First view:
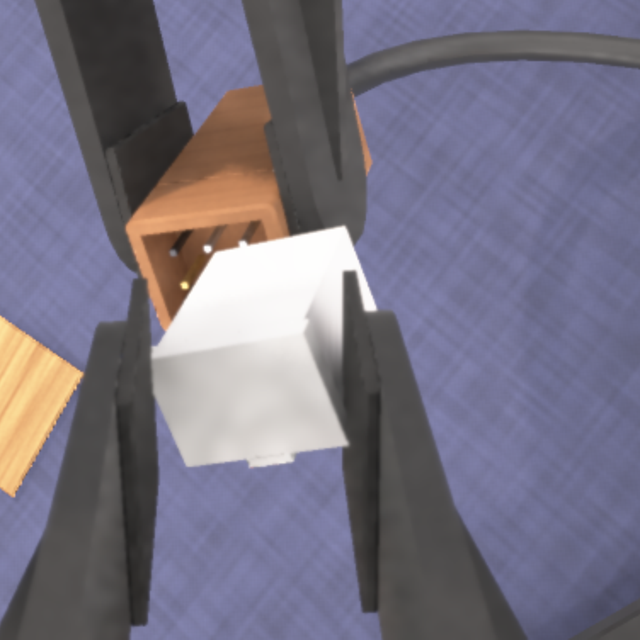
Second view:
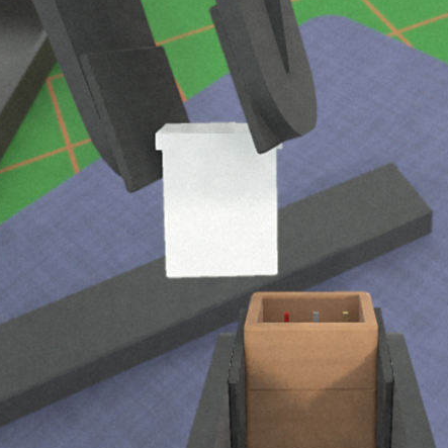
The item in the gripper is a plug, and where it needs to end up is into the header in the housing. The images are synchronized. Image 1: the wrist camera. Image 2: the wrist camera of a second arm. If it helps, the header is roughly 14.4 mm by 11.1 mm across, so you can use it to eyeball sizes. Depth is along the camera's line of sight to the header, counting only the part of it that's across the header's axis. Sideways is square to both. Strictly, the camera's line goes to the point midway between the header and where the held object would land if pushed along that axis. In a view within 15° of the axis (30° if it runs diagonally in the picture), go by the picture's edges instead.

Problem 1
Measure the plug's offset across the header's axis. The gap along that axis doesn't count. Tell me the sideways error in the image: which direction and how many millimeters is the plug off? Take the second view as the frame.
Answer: Left, 12 mm
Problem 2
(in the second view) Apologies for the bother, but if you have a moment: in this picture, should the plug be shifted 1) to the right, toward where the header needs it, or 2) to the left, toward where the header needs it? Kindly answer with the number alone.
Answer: 1
